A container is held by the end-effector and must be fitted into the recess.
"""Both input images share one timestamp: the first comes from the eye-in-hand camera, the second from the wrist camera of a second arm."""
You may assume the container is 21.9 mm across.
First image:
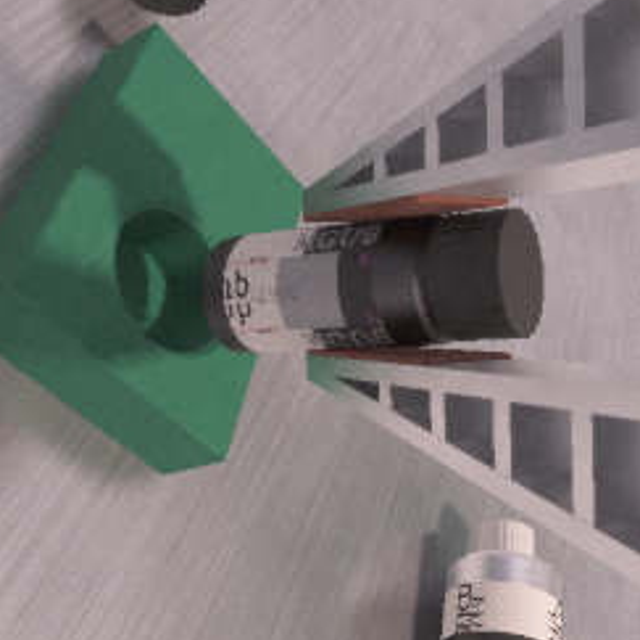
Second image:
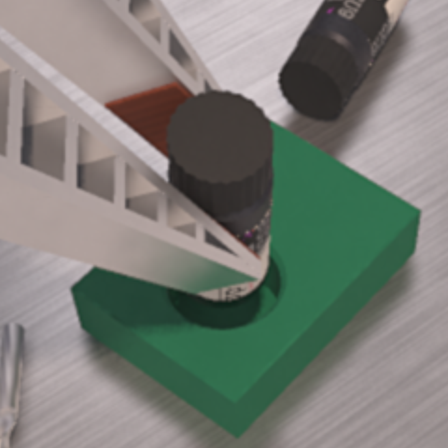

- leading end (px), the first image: (230, 295)
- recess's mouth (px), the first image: (178, 277)
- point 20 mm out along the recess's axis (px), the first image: (253, 247)
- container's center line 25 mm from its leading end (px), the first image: (343, 286)
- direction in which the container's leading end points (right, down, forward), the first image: [-0.86, 0.06, 0.50]
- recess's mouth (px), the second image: (223, 278)
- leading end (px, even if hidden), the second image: (221, 270)
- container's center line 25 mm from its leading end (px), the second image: (221, 219)
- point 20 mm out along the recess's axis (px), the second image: (218, 226)
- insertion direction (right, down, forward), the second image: [-0.02, 0.47, 0.88]
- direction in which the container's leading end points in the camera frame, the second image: [-0.08, 0.28, 0.96]
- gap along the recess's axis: 12 mm
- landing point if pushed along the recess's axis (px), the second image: (224, 300)
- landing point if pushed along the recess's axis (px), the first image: (186, 311)

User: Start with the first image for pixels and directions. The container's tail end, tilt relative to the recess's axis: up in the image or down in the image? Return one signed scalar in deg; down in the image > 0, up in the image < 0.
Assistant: 12

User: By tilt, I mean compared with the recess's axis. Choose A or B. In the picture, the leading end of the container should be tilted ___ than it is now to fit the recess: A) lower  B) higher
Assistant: A

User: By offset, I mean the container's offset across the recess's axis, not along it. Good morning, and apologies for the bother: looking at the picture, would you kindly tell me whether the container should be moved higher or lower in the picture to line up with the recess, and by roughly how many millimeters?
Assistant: Higher, by 7 mm

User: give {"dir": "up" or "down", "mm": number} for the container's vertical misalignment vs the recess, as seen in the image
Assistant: {"dir": "down", "mm": 7}

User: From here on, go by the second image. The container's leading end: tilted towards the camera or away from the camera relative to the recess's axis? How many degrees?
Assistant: 12 degrees away

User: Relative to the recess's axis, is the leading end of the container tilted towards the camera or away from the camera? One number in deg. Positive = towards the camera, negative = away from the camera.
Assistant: -12

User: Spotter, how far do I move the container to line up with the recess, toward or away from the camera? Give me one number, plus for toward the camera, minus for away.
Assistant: -7 mm

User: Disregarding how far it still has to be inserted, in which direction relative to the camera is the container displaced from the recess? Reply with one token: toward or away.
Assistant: toward
